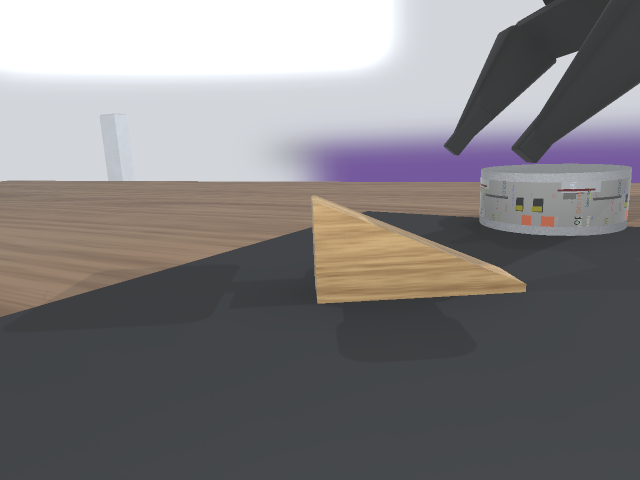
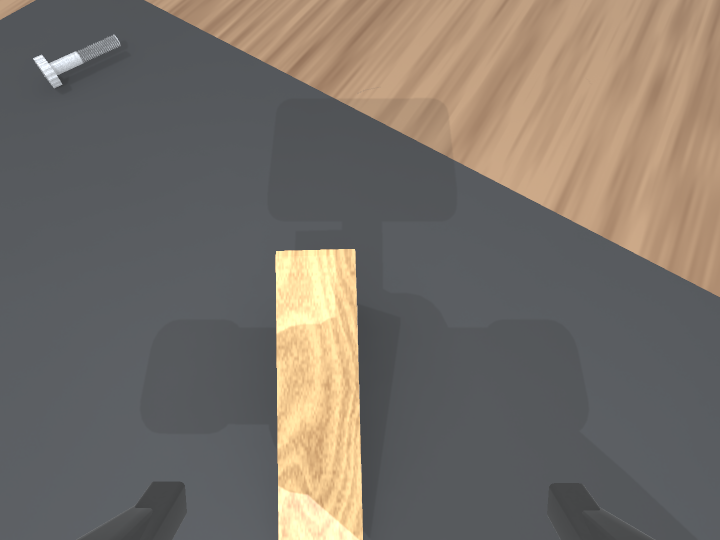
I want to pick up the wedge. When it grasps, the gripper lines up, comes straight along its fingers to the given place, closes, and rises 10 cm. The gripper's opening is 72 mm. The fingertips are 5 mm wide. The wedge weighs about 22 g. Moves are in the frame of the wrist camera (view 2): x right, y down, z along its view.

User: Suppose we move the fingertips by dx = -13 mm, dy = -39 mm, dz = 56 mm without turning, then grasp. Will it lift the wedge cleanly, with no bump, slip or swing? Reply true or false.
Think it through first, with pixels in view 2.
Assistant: Open fingertips: [207, 292] and [436, 292]
Their height above the table: 22 mm
Way in: clear.
The fingers overlap it by 13 mm from their tips.
Width at the pads: 23 mm
Once gripped, the pads press on it head-on.
Weight: about 22 g
Center of mass: [320, 367]
The pads can hold that.
Answer: true

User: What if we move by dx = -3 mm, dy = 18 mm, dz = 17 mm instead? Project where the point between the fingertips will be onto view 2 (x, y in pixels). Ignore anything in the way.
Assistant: [354, 539]

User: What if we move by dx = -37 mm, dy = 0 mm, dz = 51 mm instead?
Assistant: [242, 419]
